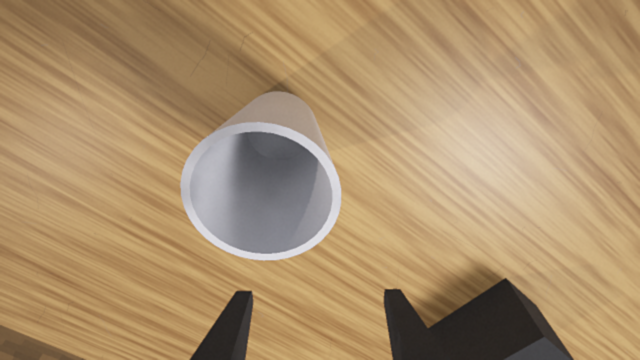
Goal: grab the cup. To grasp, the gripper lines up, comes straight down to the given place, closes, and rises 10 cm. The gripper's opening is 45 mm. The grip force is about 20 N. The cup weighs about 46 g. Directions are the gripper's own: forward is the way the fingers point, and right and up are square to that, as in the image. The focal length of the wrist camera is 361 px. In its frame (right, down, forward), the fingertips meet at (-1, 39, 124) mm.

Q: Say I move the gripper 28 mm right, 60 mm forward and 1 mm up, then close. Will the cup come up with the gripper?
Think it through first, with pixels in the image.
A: Open fingertips: (328, 201) and (419, 200)
Their height above the table: 54 mm
Way in: a finger hits the cup at (322, 238).
Answer: No
